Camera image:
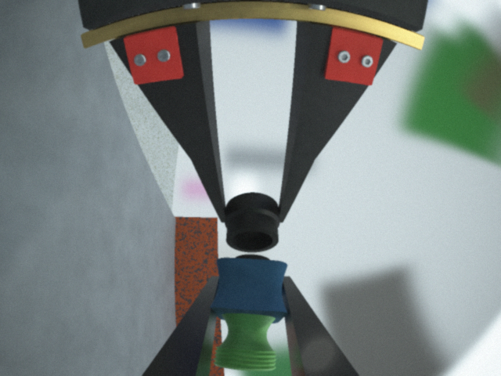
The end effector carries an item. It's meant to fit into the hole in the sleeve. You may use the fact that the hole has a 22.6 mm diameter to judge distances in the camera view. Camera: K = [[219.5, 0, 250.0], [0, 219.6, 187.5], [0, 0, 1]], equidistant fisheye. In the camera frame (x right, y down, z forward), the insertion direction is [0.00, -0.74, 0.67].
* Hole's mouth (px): (252, 241)
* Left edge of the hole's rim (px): (232, 241)
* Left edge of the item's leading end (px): (233, 260)
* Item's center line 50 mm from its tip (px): (245, 354)
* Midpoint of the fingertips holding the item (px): (250, 281)
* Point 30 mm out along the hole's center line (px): (252, 293)
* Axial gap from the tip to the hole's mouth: 11 mm
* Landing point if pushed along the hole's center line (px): (252, 244)
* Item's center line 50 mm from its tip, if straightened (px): (252, 354)

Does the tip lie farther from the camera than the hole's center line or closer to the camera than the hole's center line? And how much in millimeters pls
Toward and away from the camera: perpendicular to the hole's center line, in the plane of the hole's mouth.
Farther, 4 mm

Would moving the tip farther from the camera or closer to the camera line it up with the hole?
Closer

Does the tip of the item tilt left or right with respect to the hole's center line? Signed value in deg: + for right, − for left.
4
